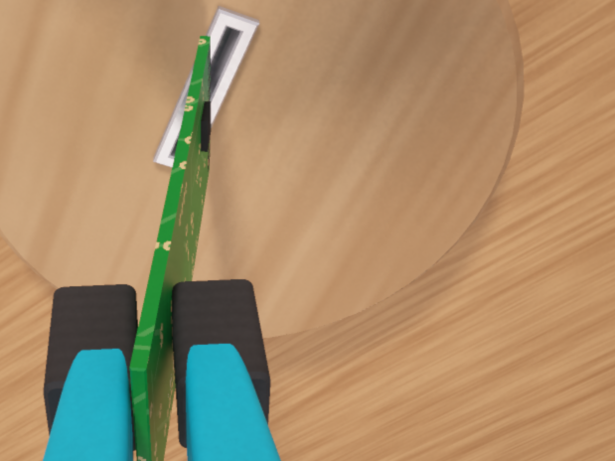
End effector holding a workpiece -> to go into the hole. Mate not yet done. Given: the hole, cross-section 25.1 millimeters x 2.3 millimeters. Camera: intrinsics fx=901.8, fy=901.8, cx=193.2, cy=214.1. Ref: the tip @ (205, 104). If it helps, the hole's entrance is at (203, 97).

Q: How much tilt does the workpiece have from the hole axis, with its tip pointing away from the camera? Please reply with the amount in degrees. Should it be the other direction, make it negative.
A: -2
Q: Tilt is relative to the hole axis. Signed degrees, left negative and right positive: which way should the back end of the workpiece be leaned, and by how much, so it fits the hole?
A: +8°
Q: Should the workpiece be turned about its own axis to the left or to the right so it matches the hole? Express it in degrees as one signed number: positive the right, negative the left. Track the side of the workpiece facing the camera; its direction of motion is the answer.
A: 21
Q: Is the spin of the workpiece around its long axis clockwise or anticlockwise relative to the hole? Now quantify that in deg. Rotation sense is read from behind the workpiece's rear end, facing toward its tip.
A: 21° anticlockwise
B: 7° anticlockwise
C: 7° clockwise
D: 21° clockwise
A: A
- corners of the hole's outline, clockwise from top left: (226, 27), (240, 32), (182, 160), (170, 156)
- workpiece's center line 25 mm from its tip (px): (187, 200)
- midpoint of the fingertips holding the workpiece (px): (154, 316)
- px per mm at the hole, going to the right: 6.2
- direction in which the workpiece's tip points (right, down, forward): [0.11, -0.63, 0.77]
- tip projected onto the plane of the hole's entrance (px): (204, 95)
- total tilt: 8°
